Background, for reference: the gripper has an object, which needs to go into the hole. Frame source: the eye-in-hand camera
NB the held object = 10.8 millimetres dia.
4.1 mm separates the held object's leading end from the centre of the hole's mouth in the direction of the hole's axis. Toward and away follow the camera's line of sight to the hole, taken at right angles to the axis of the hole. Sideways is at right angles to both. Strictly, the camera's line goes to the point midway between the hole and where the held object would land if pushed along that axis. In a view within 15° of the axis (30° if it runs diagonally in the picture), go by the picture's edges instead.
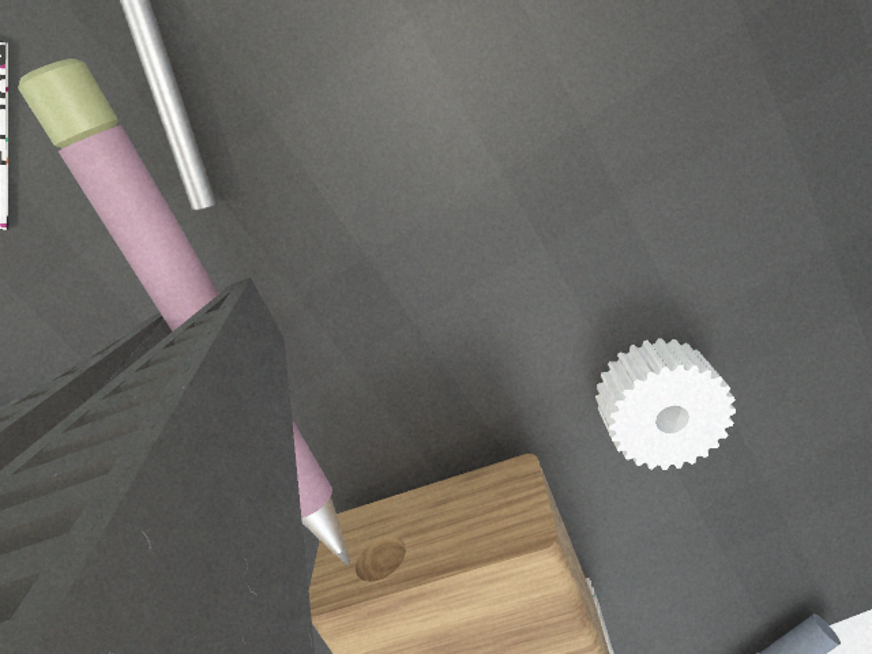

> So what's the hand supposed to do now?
Move the object 6.8 mm right. Then guide it straight in.
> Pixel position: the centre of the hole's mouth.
[380, 558]
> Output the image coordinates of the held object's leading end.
[348, 563]
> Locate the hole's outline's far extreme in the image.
[371, 543]
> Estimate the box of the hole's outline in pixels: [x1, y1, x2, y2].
[355, 536, 405, 581]
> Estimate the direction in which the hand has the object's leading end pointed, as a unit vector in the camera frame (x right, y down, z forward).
[0.36, 0.84, 0.39]
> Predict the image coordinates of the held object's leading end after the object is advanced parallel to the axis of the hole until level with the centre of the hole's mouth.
[355, 575]
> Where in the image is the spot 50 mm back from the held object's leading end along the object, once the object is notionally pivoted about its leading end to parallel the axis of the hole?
[243, 391]
